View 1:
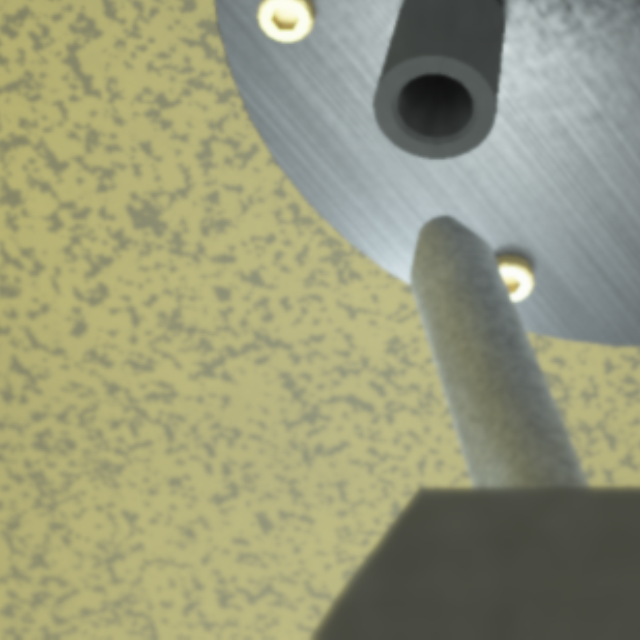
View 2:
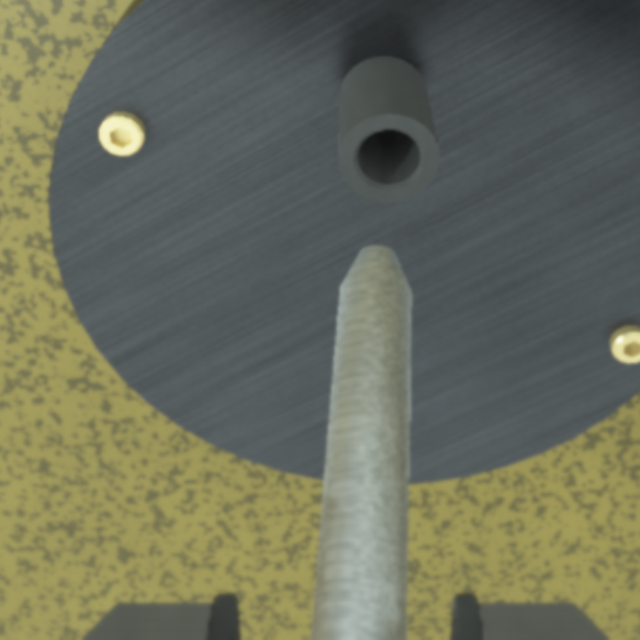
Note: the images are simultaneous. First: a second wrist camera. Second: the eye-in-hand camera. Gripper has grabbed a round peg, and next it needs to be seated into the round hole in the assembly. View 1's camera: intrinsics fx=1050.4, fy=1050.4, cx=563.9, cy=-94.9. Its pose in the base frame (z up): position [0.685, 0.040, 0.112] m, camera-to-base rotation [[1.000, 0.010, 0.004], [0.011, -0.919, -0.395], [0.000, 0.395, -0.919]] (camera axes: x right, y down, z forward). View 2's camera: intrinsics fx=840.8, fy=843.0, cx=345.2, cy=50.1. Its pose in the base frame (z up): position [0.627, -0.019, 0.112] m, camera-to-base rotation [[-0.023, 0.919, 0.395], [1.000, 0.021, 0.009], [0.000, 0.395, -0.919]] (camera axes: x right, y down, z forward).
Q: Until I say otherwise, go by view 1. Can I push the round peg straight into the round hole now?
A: No. Swing the round peg's back end 21 degrees to the left, pivoting on its tip. Move the round peg 2.2 mm to the left and 1.3 mm toward the viewer. Then push it straight in.
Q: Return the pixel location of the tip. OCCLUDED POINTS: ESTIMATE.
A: (439, 232)
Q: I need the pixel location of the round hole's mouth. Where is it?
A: (434, 108)
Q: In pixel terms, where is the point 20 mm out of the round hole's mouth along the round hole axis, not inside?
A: (403, 268)
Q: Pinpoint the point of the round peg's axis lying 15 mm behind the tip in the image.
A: (496, 390)
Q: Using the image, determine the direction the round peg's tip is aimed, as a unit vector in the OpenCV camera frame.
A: [-0.35, -0.43, 0.83]
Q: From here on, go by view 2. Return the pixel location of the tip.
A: (377, 255)
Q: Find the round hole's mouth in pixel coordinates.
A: (389, 159)
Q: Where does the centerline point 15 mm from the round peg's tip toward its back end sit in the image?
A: (369, 416)
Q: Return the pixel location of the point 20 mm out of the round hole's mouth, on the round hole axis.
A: (400, 278)
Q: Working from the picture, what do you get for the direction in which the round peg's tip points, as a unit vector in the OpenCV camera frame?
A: [0.07, -0.69, 0.72]
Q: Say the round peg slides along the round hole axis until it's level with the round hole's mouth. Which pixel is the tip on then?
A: (373, 174)
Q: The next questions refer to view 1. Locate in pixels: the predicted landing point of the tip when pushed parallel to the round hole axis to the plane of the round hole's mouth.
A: (456, 124)
